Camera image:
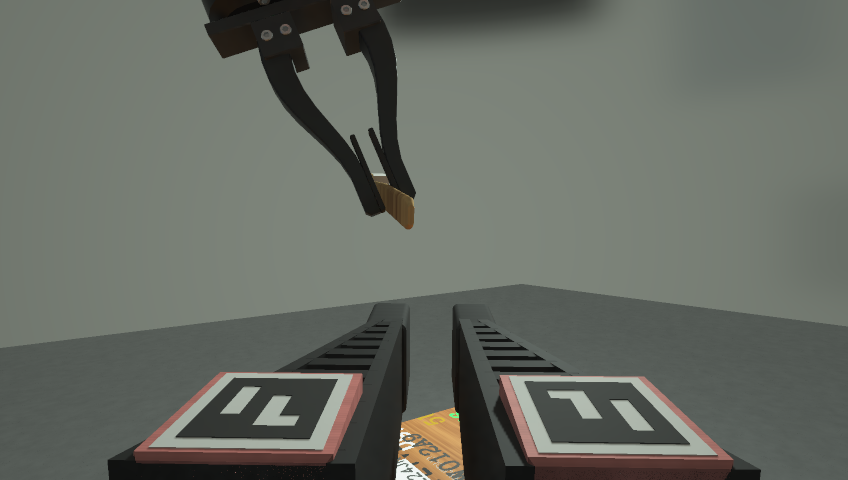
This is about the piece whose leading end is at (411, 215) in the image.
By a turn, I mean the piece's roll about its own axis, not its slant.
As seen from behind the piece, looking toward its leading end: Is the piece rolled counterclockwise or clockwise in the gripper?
counterclockwise

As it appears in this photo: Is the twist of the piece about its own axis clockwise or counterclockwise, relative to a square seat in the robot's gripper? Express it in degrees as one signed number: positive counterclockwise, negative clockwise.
-21

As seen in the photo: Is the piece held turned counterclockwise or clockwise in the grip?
clockwise
